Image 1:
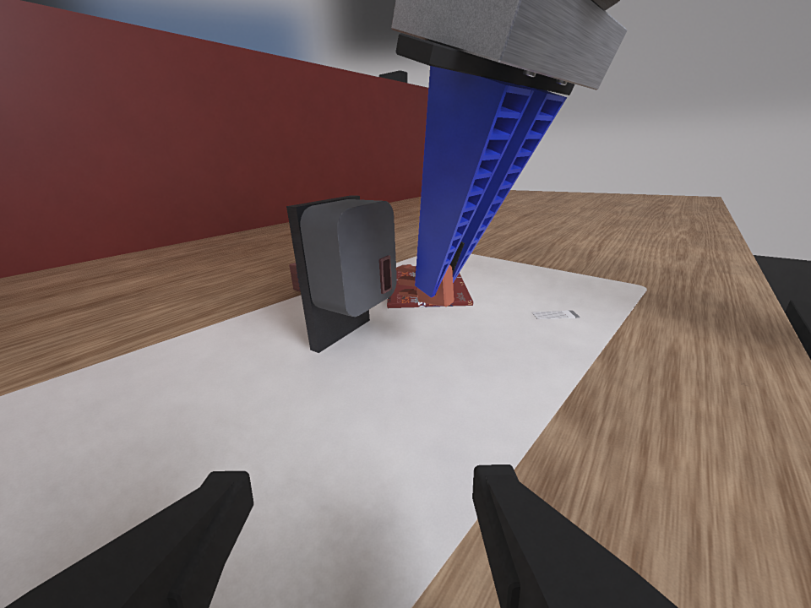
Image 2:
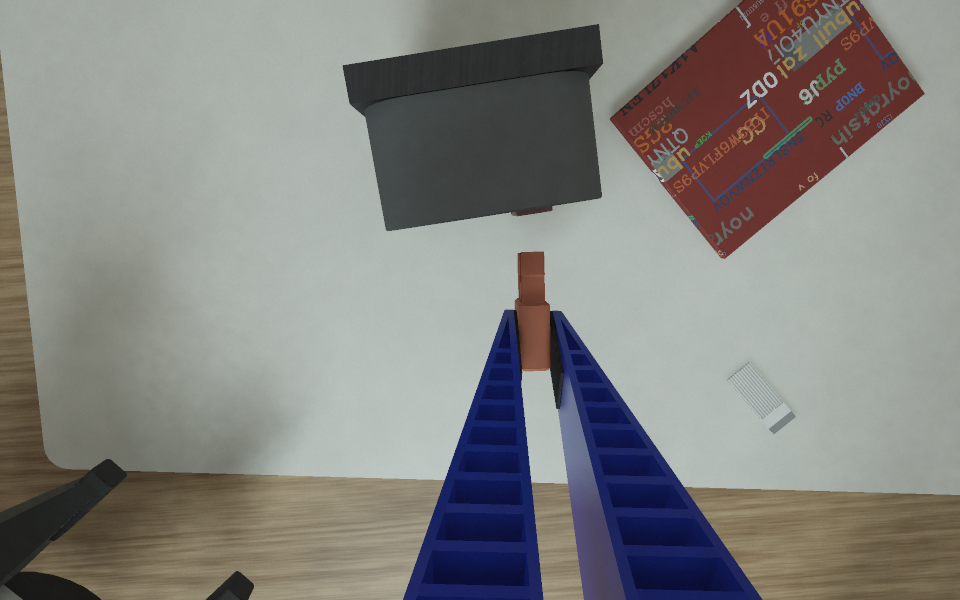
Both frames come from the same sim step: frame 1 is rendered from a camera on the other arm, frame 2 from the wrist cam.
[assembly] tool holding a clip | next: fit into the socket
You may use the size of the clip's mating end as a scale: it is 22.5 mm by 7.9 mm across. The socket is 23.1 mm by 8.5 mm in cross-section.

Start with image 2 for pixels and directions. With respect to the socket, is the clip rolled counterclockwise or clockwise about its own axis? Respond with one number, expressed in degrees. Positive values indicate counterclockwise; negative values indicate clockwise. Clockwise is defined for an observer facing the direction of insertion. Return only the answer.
0

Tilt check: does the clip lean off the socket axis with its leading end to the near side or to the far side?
far side

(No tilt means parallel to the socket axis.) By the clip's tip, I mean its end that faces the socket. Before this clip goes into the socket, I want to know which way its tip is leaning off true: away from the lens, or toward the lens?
Away from the lens

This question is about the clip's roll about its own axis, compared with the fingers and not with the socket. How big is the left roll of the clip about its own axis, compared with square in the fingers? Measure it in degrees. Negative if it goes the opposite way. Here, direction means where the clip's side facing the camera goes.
0

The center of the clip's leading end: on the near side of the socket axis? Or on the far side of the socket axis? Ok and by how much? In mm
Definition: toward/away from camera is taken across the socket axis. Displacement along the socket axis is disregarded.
far side, 0.7 mm

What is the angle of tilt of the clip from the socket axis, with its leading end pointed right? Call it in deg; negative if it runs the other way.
7

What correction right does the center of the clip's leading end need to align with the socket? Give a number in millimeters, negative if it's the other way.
2.1

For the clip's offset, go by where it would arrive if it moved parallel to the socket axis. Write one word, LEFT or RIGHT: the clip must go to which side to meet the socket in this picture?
RIGHT

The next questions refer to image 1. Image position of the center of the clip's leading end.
(400,279)

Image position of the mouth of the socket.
(387,275)

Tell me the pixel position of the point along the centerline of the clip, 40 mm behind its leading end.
(448,286)

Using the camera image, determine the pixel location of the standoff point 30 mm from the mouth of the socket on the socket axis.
(422,281)

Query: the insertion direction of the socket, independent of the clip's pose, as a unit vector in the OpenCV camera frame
[-0.85, -0.19, 0.50]

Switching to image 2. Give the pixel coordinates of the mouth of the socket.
(530,213)

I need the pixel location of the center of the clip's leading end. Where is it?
(530,252)

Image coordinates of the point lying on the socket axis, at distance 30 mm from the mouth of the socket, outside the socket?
(542,296)

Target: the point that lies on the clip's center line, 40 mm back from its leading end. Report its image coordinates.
(532,361)

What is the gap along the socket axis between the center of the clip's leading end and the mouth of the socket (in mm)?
13.6 mm

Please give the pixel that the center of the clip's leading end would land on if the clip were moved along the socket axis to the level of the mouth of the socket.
(524,214)

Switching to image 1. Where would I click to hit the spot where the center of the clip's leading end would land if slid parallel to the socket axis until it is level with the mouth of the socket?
(385,276)
